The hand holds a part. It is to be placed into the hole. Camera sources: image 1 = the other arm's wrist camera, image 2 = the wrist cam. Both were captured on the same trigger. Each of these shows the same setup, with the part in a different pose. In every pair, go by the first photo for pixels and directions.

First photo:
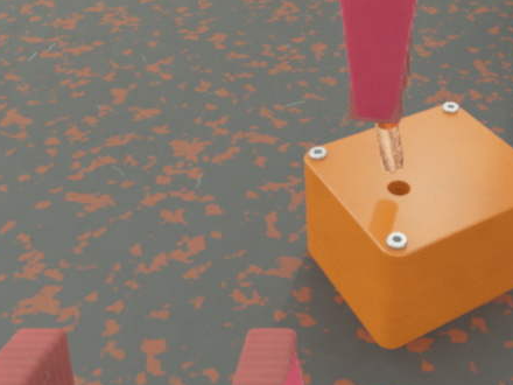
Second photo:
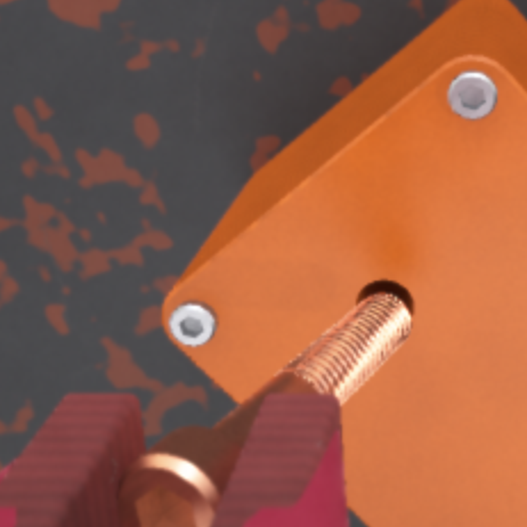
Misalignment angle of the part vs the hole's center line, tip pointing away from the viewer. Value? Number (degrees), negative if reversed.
17
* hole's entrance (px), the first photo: [398, 188]

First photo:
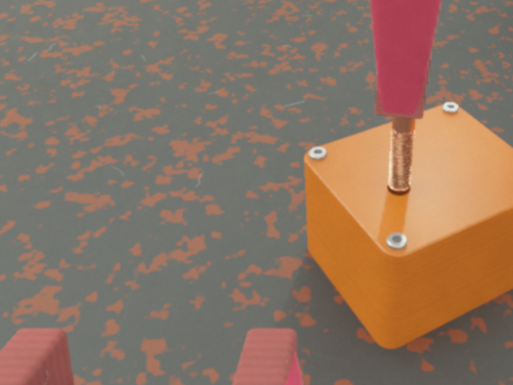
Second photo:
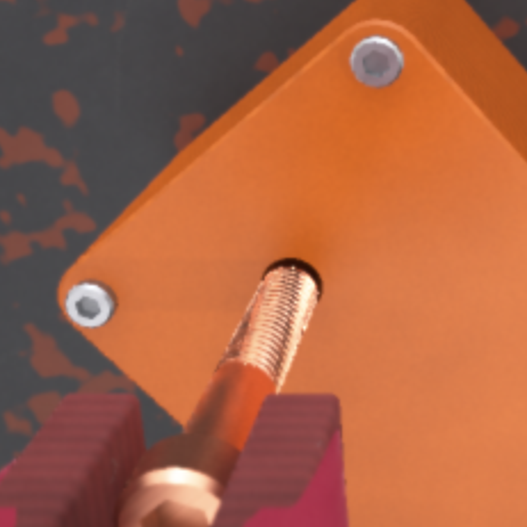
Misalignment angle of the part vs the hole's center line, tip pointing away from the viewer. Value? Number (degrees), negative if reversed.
0
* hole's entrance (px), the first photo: [398, 188]

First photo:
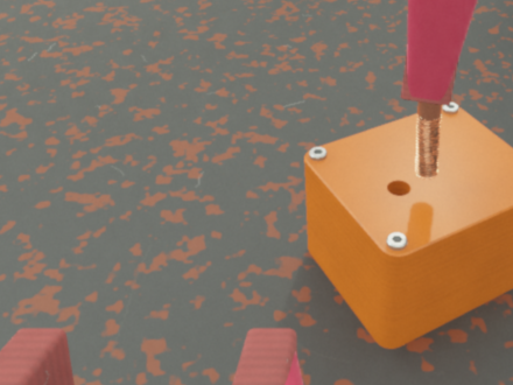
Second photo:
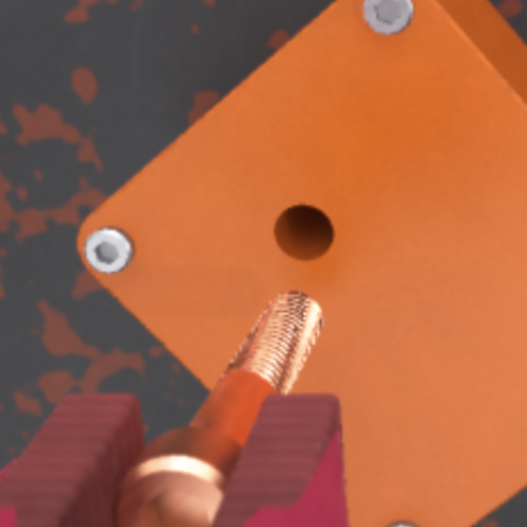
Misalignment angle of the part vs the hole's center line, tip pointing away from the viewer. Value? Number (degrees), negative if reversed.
1
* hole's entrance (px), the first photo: [398, 188]

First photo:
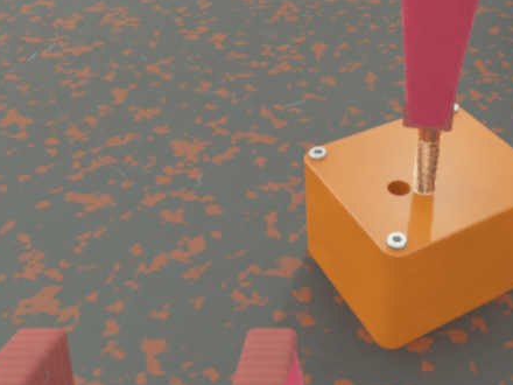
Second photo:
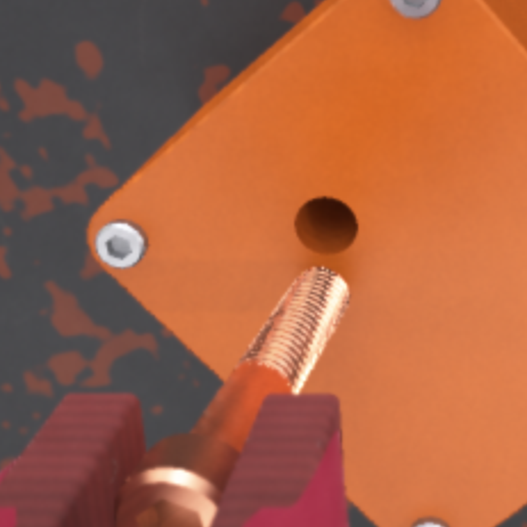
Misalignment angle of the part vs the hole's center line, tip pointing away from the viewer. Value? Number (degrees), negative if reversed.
6
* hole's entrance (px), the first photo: [398, 188]

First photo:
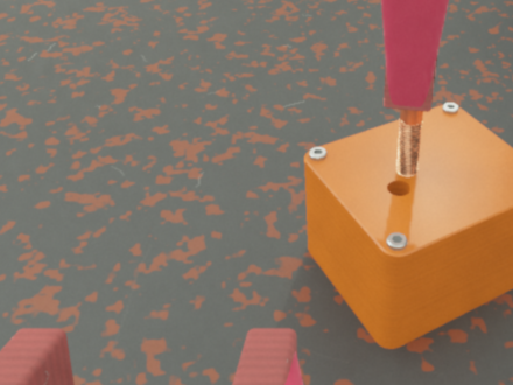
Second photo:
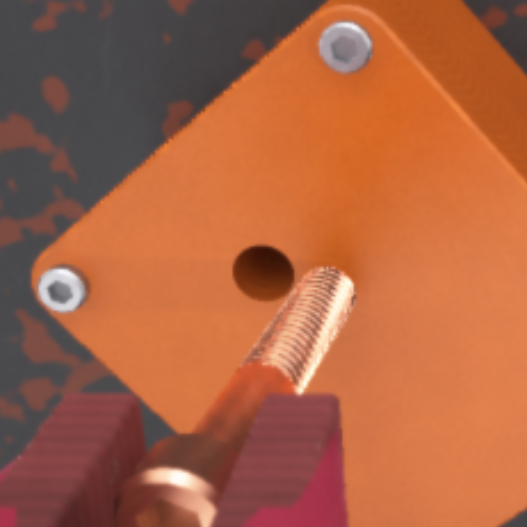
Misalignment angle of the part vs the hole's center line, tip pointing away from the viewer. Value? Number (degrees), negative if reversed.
5
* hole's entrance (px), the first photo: [398, 188]
